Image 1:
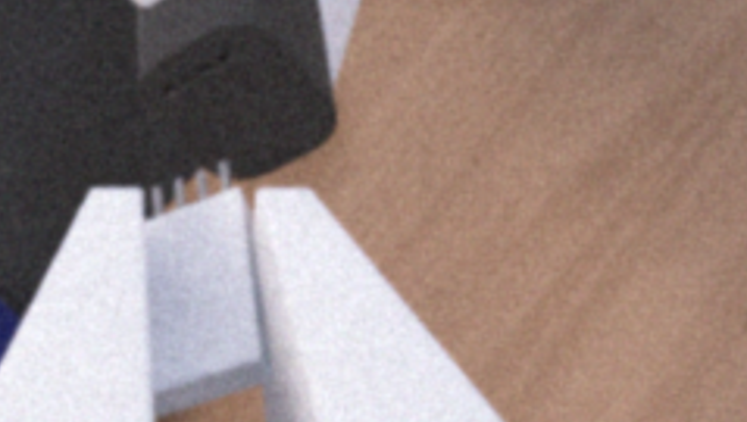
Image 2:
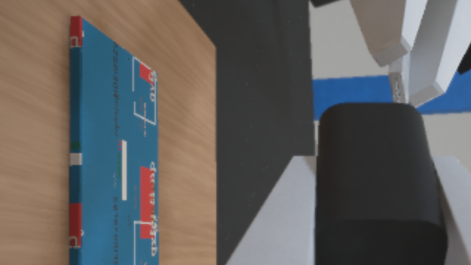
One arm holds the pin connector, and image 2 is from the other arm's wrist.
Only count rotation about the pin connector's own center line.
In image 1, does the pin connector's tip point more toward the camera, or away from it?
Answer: Away
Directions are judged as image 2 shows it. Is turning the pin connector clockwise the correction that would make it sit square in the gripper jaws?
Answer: No
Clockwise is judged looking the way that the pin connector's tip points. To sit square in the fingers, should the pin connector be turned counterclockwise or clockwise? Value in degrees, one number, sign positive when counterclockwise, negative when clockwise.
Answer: -25
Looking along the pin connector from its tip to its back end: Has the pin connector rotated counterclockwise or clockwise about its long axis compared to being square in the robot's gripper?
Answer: Clockwise
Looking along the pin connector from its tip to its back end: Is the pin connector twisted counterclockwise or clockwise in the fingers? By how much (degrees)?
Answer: Clockwise, 25°
